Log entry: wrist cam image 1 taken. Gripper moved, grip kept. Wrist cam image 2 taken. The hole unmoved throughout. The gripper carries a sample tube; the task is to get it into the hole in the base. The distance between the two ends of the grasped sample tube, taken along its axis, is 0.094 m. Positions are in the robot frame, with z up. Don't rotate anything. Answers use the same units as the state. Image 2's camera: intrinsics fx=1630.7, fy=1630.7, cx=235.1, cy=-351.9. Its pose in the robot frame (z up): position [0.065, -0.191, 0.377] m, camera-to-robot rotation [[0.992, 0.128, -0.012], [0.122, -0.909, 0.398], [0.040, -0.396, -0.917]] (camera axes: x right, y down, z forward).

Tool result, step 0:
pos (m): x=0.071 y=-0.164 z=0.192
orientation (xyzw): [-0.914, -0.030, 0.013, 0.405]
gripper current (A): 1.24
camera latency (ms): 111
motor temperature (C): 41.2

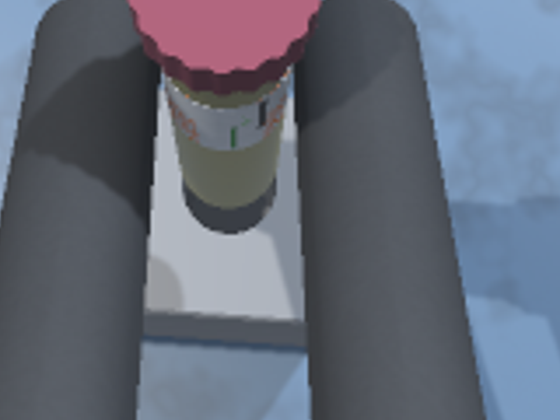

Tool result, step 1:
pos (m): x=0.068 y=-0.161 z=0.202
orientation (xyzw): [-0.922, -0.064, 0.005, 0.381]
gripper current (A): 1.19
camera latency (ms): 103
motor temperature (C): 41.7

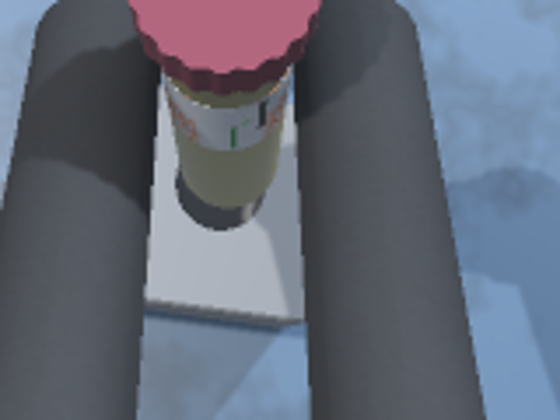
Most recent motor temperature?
41.7 C
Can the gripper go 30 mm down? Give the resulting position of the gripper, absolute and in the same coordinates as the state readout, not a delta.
x=0.068 y=-0.161 z=0.172
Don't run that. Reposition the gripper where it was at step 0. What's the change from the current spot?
x=0.003 y=-0.003 z=-0.010
